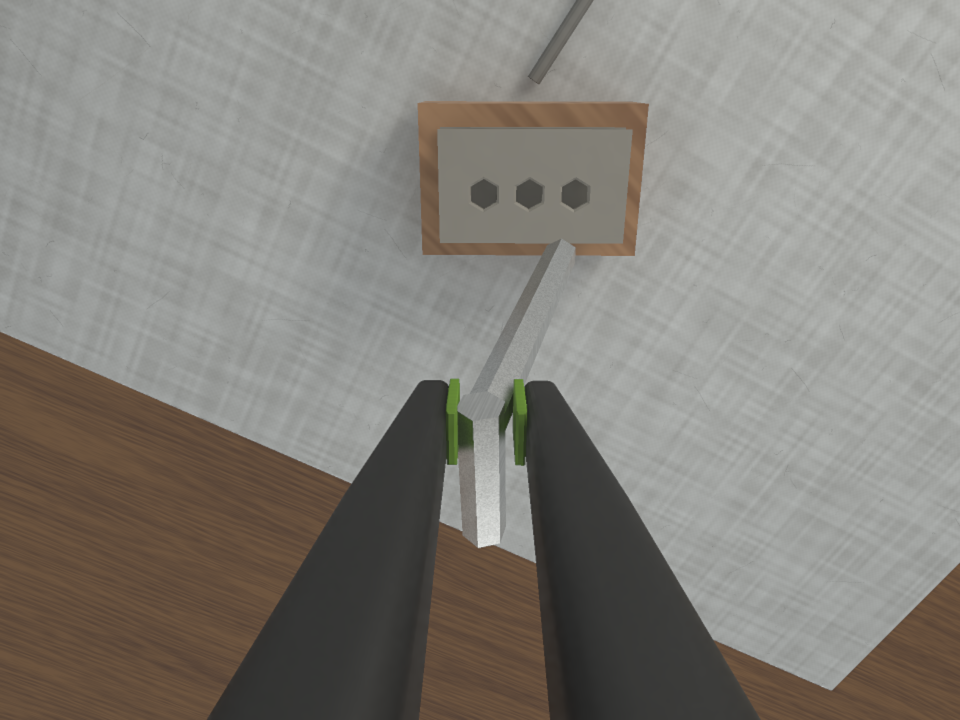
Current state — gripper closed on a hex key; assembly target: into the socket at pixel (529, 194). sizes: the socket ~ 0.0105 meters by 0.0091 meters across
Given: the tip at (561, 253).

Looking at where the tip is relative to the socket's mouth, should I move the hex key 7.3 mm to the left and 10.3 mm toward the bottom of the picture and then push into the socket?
No. That move goes the wrong way. Tilt the hex key's back end 16° to the right and 10° toward the top of the picture, pivoting on its tip. Move the hex key 7.3 mm to the left and 10.3 mm toward the top of the picture. Then slide it straight in.
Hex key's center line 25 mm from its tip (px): (543, 291)
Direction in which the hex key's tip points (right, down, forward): [0.28, -0.53, 0.80]
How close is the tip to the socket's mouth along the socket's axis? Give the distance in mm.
Can't tell exactly when looking along the axis: about 35 to 60 mm. A side view would help.
